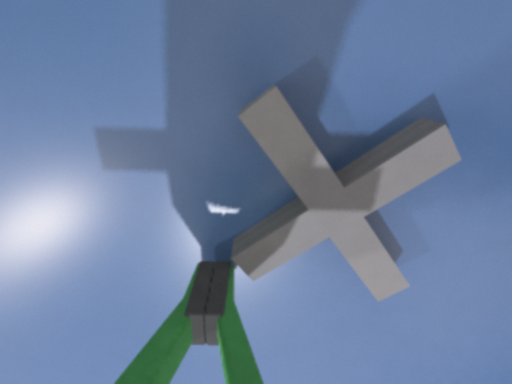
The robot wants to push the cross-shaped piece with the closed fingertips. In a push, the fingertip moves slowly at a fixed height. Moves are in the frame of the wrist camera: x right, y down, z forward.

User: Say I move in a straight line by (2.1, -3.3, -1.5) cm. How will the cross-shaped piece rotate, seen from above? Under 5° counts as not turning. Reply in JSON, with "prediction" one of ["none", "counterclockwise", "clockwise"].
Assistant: {"prediction": "clockwise"}

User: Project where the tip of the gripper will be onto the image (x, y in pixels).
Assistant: (249, 222)

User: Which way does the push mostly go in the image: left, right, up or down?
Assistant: up

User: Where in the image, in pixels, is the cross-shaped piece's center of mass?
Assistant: (331, 204)

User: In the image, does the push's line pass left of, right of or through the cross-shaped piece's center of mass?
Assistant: Left of it

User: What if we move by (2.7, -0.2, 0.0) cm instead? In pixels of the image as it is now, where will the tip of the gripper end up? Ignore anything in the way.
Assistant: (259, 271)

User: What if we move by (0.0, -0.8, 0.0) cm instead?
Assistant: (216, 261)

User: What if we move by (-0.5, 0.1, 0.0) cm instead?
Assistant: (207, 277)
